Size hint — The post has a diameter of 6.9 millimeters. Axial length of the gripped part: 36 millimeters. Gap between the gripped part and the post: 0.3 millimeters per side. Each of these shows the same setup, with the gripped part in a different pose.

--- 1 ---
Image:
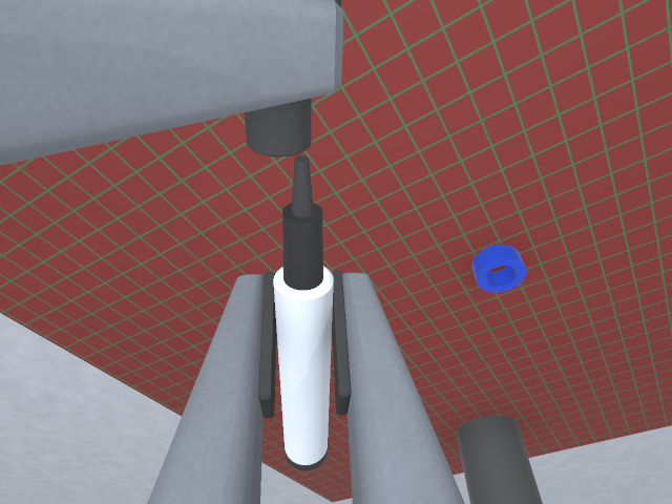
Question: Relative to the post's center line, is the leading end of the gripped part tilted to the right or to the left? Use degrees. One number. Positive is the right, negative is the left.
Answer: -0.4
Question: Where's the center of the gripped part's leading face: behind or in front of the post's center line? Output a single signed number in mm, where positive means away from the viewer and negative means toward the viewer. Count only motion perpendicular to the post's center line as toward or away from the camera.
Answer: +4.3
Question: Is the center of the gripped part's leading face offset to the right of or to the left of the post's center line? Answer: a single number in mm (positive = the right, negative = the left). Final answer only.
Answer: -3.2

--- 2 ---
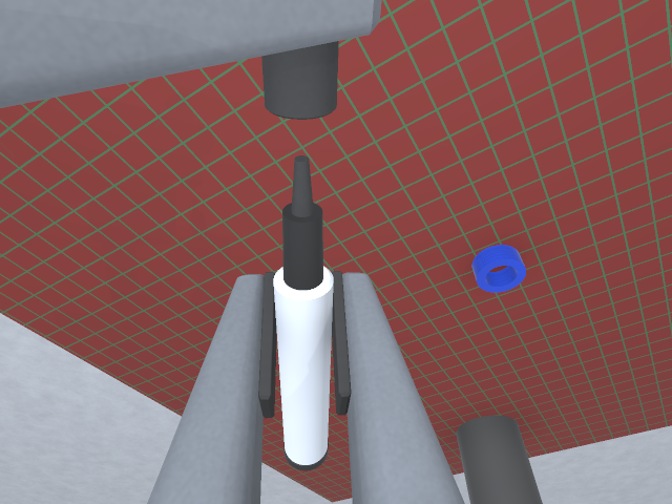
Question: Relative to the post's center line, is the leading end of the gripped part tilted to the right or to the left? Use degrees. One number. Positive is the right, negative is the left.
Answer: 0.0
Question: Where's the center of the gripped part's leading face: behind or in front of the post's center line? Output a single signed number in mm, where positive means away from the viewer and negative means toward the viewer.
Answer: 0.0
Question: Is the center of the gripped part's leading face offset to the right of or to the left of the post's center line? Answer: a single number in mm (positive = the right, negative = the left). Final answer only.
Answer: 0.0

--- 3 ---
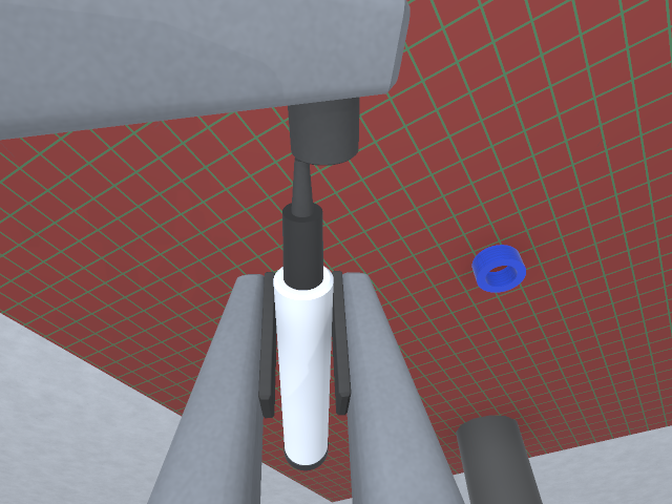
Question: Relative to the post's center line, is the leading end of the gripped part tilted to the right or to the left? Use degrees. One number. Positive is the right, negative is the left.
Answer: +2.4
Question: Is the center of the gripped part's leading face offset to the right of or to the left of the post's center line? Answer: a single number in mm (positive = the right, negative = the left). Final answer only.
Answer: +3.3

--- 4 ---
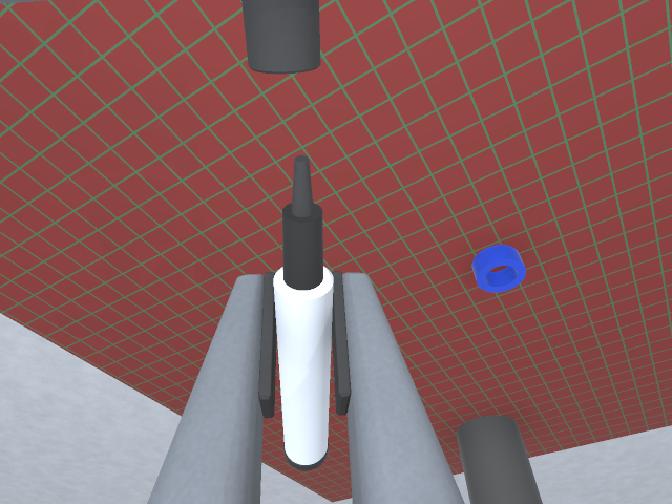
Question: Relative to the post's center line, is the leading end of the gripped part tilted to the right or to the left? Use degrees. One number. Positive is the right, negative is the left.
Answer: +1.8
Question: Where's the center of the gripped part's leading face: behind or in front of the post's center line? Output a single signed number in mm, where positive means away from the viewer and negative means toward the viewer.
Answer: +3.3
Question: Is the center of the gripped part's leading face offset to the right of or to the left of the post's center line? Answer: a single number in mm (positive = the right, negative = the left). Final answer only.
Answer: -2.0

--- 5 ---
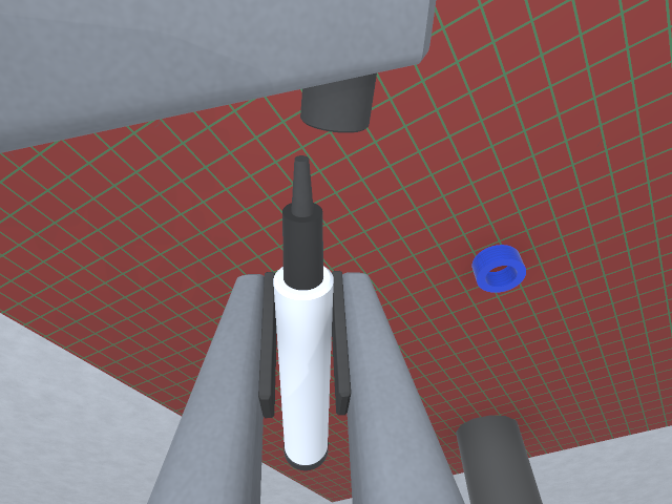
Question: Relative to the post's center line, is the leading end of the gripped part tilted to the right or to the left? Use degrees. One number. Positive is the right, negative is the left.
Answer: -4.9
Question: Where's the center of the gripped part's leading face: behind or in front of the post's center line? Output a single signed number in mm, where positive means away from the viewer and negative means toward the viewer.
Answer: +1.0
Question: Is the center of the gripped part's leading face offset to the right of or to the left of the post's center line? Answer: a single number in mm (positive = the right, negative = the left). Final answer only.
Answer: +4.5

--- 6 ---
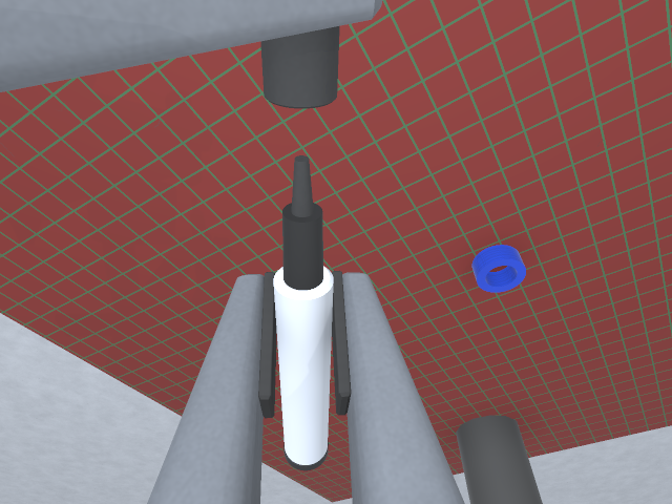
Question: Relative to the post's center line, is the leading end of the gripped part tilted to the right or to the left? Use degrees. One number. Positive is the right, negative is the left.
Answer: -0.3
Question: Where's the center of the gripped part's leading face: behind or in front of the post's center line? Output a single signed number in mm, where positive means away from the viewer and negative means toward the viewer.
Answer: -0.3
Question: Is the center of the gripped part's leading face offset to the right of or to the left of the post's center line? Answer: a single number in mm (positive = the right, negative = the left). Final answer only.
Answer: 0.0
